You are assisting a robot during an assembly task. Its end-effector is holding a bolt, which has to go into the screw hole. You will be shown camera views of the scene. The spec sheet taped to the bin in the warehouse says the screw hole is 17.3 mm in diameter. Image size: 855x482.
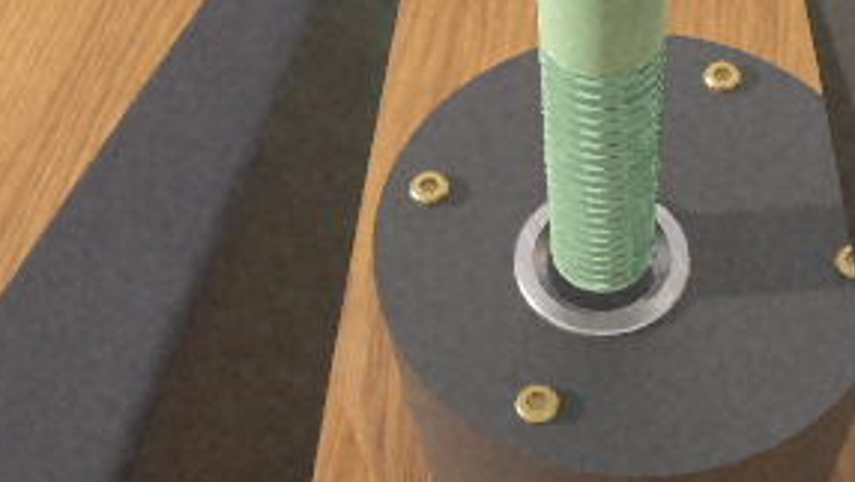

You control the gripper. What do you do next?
It's lined up and straight, so guide it straight in.
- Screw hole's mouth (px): (602, 256)
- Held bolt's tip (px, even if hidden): (602, 249)
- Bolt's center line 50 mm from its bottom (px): (602, 40)
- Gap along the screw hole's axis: 1.7 mm
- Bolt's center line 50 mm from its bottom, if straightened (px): (602, 40)
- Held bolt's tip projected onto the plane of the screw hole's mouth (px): (602, 255)
